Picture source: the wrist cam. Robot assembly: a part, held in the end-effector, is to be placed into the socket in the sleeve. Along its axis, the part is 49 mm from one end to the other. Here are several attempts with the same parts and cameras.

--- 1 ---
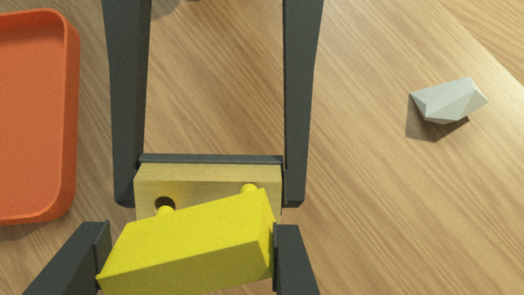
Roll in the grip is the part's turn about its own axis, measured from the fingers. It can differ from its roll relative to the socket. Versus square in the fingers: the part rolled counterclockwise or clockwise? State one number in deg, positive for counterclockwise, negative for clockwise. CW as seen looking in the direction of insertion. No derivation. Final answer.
19

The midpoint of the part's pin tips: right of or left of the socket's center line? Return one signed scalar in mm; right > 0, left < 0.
-0.8

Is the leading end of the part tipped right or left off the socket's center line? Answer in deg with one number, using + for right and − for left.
3

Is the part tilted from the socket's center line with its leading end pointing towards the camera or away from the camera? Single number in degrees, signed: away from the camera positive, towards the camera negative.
-1

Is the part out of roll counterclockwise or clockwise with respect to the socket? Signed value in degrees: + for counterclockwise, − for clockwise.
19
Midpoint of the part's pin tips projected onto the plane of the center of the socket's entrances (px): [207, 200]

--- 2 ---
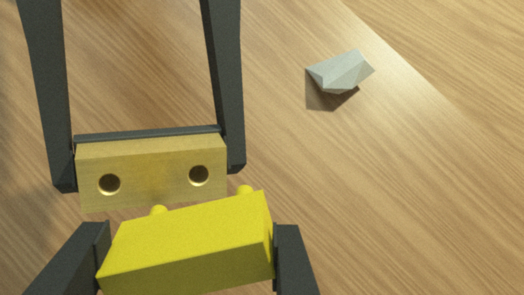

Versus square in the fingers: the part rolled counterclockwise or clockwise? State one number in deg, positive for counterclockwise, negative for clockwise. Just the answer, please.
15

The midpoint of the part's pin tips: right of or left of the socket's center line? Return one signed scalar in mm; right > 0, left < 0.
15.1

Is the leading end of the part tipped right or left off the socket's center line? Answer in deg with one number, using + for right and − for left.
15

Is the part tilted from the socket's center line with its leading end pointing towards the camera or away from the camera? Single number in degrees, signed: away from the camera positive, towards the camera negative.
3

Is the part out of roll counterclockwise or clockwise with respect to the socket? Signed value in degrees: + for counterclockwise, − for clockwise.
15
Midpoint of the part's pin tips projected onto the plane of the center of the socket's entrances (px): [197, 191]

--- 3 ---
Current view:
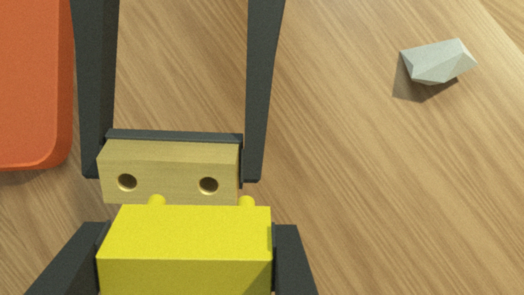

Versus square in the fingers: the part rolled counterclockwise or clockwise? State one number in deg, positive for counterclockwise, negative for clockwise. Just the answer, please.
0

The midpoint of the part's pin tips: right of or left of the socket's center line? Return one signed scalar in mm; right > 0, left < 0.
15.4

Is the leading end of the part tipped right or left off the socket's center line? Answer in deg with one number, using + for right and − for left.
0

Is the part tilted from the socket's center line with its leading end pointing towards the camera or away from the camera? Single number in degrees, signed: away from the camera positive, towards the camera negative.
9

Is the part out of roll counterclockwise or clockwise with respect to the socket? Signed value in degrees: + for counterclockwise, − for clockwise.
0
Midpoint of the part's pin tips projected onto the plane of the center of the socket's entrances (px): [207, 179]

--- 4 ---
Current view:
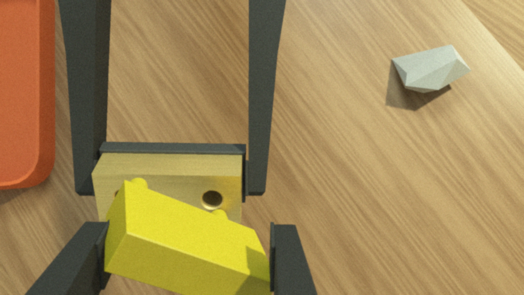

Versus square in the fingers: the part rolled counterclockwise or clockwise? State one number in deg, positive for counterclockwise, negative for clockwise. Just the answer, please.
-30

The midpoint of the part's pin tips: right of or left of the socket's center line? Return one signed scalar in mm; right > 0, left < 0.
4.3

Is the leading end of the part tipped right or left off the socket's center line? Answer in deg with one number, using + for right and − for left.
-13

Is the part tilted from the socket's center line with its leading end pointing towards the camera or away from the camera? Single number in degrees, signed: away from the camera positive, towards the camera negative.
9

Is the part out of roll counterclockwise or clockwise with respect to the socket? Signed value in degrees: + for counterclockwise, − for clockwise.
-31
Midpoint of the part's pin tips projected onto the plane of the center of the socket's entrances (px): [180, 195]

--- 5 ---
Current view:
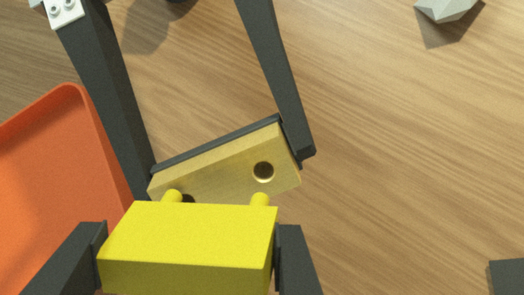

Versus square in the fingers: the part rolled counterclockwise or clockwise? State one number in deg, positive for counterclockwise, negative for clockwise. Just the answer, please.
4

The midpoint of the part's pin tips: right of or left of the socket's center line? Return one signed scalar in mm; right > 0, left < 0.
-2.1

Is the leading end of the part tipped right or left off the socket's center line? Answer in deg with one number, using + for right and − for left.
8

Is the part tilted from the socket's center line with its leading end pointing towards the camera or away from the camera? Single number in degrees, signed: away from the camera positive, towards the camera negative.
-6

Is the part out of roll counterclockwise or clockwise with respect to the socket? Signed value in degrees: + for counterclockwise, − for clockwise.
-21
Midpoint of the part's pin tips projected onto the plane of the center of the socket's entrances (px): [217, 191]

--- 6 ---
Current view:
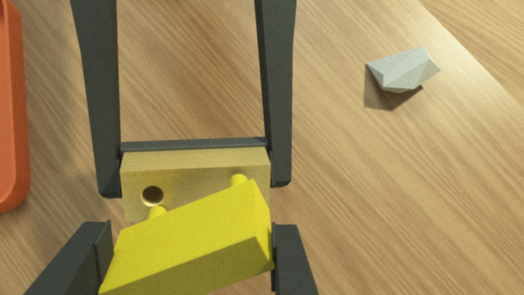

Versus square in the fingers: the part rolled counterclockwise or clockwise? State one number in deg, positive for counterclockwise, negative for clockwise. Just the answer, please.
24

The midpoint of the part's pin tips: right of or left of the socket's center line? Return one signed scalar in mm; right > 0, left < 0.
0.0

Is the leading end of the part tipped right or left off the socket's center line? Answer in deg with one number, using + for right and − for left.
6

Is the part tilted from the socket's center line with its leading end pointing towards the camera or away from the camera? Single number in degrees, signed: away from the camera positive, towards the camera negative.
0

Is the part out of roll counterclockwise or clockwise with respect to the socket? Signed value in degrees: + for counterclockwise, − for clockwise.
25
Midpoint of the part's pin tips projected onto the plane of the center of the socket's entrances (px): [197, 194]

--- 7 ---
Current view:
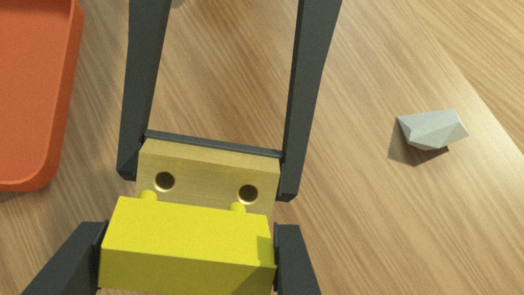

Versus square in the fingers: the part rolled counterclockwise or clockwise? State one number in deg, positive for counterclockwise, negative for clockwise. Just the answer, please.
-10

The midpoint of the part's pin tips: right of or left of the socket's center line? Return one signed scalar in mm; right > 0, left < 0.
-3.9

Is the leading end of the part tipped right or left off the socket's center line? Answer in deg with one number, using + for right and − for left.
-5

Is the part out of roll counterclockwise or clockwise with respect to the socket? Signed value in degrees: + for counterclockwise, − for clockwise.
-2
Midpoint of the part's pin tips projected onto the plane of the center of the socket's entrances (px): [196, 190]

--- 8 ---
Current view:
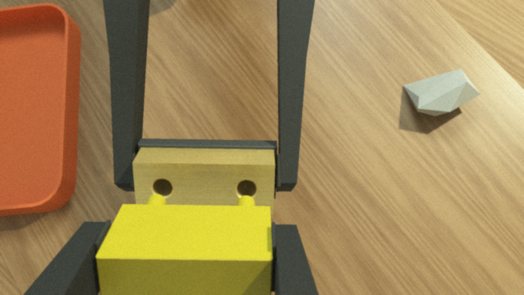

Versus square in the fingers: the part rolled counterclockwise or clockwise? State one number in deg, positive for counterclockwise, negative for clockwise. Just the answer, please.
0

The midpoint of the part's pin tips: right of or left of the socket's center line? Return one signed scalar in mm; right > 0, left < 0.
0.0

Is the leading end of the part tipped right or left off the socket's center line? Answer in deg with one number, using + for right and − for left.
0

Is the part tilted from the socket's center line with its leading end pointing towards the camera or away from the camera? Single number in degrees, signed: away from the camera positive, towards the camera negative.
0

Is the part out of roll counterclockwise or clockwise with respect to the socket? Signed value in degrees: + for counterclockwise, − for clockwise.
0
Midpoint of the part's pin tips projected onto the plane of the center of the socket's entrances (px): [204, 189]
